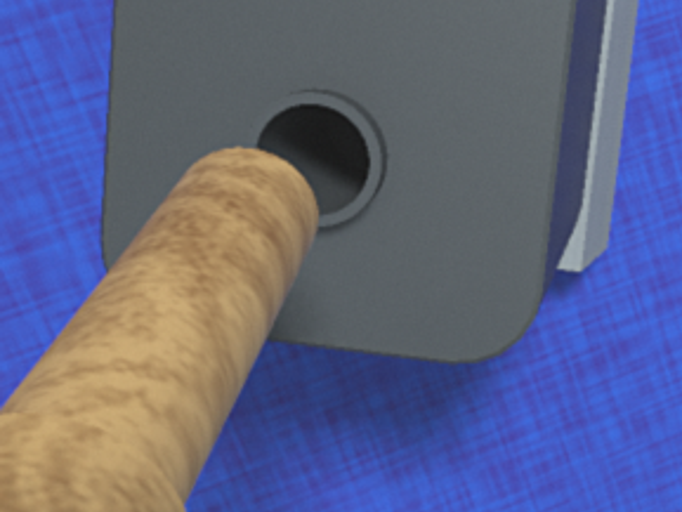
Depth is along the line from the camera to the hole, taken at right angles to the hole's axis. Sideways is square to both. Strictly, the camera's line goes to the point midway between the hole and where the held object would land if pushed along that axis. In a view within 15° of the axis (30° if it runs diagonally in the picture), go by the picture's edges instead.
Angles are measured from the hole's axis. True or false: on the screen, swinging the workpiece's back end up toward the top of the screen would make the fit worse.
False
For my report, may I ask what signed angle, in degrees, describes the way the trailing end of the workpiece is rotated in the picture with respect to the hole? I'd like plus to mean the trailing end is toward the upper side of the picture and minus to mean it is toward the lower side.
-12°
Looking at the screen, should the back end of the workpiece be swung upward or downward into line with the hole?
upward
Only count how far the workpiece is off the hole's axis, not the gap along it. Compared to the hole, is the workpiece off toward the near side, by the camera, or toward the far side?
Toward the near side, 3.8 mm.
